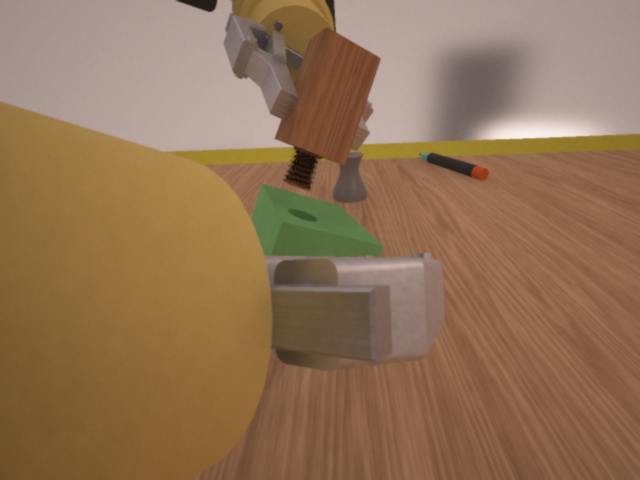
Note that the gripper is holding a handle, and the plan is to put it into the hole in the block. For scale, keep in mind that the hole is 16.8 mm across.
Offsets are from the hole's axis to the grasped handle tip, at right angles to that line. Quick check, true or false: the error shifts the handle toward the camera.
True
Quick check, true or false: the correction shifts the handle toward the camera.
False
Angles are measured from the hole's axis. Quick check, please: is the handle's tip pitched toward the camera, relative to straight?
Yes
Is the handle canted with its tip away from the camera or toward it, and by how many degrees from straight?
Tip toward the camera, 5°
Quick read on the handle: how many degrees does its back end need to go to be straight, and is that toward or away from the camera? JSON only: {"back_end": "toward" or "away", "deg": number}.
{"back_end": "toward", "deg": 5}
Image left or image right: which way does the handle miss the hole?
Image left
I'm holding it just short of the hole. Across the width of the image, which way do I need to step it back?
To the right.
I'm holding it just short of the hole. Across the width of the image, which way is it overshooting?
To the left.
